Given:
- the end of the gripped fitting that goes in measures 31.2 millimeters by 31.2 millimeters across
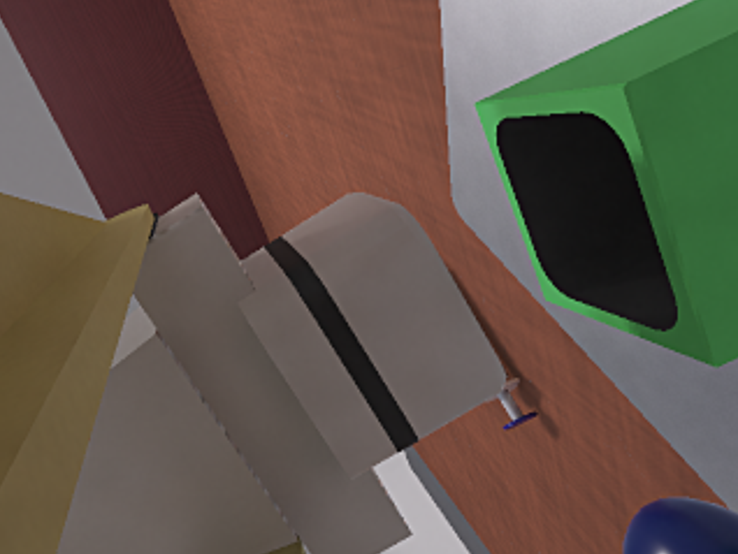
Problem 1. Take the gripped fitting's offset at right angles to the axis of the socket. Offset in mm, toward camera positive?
-2.5 mm
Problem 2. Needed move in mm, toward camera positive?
2.5 mm
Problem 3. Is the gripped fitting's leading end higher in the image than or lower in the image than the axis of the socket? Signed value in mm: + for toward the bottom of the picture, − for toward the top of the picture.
-0.8
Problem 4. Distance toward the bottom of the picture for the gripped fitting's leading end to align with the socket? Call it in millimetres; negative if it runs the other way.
0.8
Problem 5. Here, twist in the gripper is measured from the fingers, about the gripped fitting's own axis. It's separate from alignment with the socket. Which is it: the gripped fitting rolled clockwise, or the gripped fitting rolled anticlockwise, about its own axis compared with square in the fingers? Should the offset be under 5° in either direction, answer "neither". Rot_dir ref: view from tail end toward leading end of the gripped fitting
neither
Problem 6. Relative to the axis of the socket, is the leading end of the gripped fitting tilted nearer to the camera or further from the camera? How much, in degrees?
nearer, 4.4°
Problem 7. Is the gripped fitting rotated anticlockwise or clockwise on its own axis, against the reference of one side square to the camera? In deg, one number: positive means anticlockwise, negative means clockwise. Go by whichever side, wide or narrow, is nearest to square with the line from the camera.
-21.0
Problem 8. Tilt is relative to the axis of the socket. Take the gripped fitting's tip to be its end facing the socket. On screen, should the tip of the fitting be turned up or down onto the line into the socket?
down
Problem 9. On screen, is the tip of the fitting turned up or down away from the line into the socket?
up
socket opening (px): (575, 217)
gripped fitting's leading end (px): (426, 279)
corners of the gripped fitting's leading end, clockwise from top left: (352, 189), (412, 207), (518, 392), (435, 331)
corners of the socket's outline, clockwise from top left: (486, 119), (614, 109), (689, 342), (548, 290)
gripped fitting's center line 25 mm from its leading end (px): (285, 365)
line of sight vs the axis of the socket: 63.6°
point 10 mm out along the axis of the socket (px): (512, 246)
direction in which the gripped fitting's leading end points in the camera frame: [0.84, -0.53, -0.09]
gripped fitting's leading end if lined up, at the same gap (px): (432, 282)
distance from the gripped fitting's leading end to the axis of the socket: 2.6 mm
